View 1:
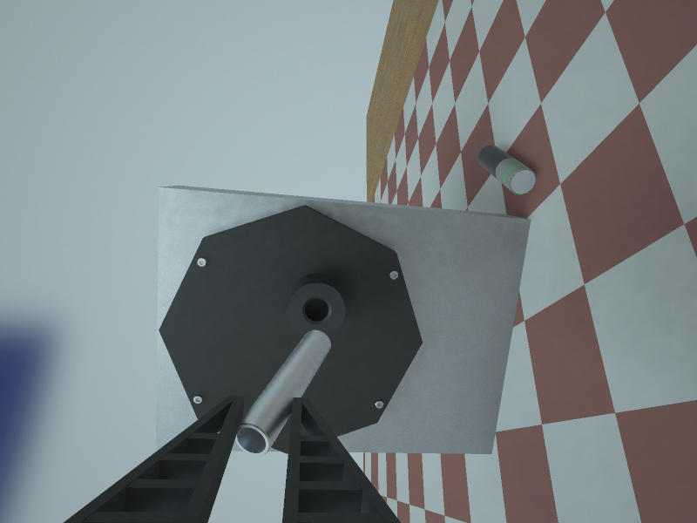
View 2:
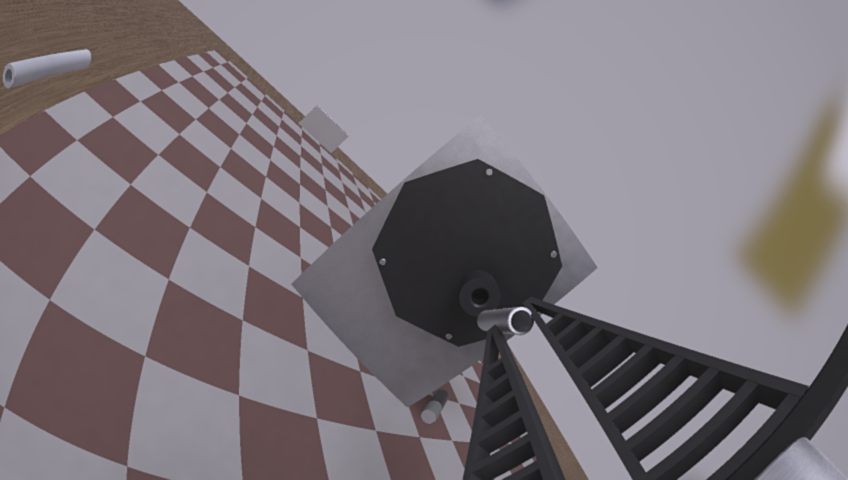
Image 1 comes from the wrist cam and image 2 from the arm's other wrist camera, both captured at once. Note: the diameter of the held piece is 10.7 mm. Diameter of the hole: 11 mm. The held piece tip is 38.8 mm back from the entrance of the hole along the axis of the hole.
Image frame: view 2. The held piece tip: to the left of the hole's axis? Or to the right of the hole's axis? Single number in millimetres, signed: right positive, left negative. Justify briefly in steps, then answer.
Tip at (487, 320), hole at (480, 297)
Gap along the axis ≈ 38.8 mm
Pushed straight in, it lands at (481, 297)
Its miss has a component of 1.4 px right
Scale that way ≈ 1.59 px/mm
Offset = 1.4 / 1.59 = 0.9 mm
Answer: 0.9
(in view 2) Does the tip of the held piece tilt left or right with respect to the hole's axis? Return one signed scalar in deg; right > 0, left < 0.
-14
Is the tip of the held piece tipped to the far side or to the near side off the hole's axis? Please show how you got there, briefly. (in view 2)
Tip at (487, 320)
50 mm back along its center line: (521, 321)
If it were straight, that would be at (499, 370)
The difference has a component of 37.1 px to the near side
At about 2.32 px/mm, that's 37.1 / 2.32 = 16.0 mm
Its back end leans asin(16.0 / 50) = 19° that way, so its tip points to the far side
Answer: far side
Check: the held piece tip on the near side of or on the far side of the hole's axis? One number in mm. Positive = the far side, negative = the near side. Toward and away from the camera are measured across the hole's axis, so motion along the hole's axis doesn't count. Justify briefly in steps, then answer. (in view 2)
View 2: tip at (487, 320), hole at (480, 297)
View 1: tip at (317, 342), hole at (316, 310)
Let g be the gap along the axis, d the offset away from view 2's camera, and s the offset to the right in view 2
s ≈ 0.9 mm
In view 2 it looks 12.6 mm out along the axis: 0.33 g + 0.95 d - 0.01 s = 12.6
In view 1 it looks 11.7 mm out along the axis: 0.31 g - 0.79 d - 0.52 s = 11.7
Solving: g = 38.8 mm, d = -0.2 mm
Answer: -0.2
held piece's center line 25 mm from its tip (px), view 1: (289, 383)
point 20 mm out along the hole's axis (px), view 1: (318, 326)
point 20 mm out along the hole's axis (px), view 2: (482, 308)
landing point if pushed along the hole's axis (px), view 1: (315, 310)
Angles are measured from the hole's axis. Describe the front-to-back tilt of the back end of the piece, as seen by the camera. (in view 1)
Leaning away from the camera
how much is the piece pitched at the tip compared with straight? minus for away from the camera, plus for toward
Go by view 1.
+8°
